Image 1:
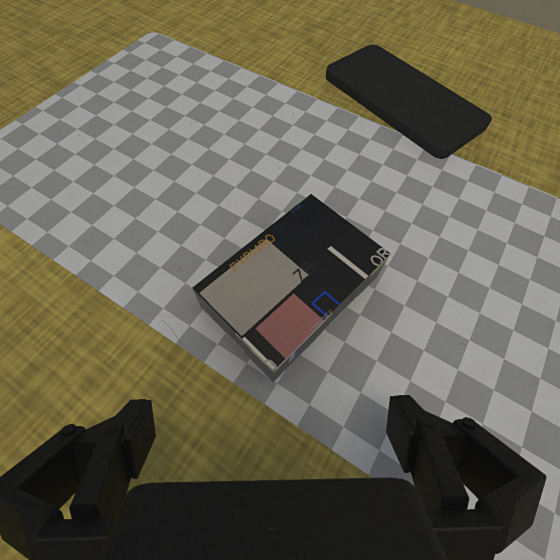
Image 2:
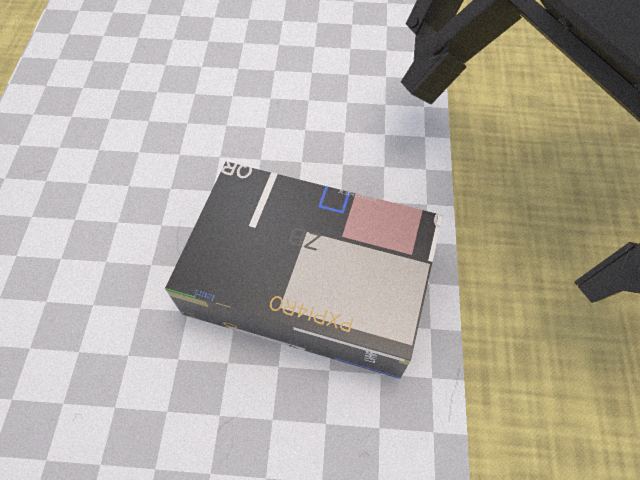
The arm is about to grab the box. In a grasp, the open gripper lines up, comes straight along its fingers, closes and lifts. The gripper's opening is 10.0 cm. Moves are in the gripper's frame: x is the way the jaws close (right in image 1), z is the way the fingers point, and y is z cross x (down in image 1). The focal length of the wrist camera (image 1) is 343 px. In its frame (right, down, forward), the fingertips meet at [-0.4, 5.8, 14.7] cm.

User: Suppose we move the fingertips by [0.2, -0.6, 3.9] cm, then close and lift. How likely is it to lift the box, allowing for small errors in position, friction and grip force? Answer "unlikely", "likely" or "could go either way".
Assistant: unlikely
